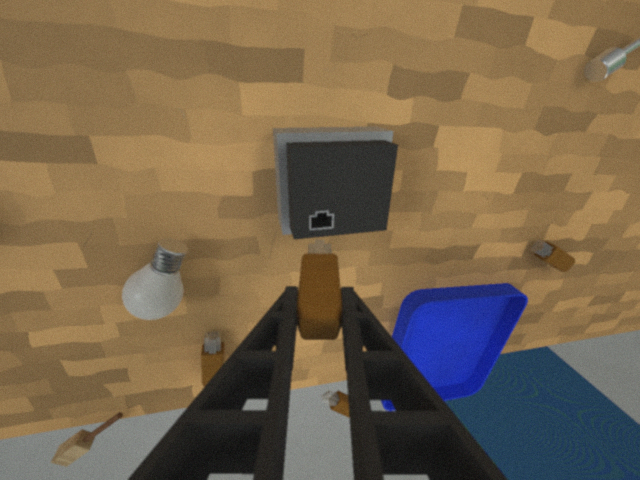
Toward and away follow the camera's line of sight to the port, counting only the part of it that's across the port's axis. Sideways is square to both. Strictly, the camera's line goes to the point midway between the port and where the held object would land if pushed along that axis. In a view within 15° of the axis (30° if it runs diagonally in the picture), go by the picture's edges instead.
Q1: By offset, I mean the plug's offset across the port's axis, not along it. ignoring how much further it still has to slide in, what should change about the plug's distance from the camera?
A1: make it closer

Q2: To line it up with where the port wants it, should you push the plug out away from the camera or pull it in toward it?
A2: Pull in

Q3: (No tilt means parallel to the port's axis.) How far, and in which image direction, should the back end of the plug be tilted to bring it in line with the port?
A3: 13.3° to the right

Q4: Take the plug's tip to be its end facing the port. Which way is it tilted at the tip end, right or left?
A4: right

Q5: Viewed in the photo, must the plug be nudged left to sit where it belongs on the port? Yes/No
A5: No

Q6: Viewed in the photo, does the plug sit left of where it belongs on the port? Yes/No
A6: Yes
